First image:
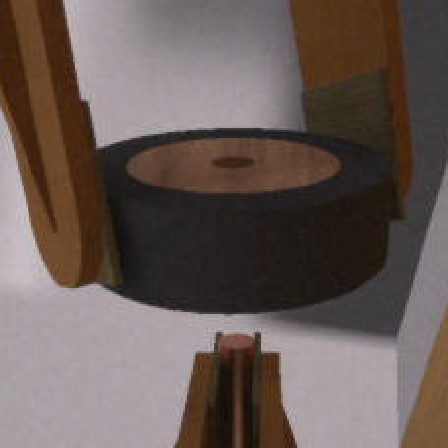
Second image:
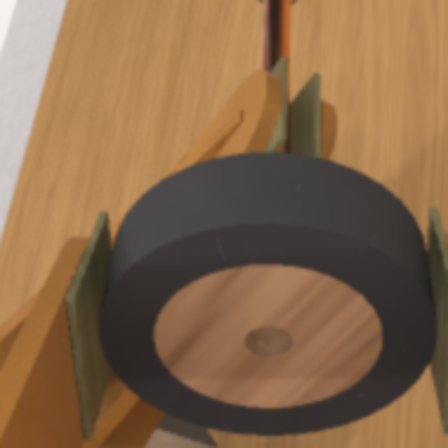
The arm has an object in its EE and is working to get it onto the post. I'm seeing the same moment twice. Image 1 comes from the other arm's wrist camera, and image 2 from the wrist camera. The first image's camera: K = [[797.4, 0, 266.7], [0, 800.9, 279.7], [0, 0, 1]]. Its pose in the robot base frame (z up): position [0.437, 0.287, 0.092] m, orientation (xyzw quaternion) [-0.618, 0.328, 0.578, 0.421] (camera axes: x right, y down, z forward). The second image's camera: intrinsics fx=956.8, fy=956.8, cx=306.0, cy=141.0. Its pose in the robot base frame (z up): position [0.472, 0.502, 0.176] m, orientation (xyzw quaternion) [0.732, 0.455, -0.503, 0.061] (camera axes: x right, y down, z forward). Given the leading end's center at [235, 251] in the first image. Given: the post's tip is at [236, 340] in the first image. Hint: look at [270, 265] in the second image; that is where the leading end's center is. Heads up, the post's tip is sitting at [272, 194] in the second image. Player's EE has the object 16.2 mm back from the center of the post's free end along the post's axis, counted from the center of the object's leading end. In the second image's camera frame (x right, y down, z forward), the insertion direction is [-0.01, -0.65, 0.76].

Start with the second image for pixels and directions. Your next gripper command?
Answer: It's lined up and straight, so guide it straight on.
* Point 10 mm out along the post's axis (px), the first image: [235, 286]
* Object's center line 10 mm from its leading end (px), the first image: [234, 192]
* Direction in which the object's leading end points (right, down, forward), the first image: [0.00, 0.92, 0.39]
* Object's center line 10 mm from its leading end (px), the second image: [269, 316]
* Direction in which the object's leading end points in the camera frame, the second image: [-0.01, -0.65, 0.76]
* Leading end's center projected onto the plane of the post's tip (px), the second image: [272, 194]
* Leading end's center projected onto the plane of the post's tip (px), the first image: [236, 340]
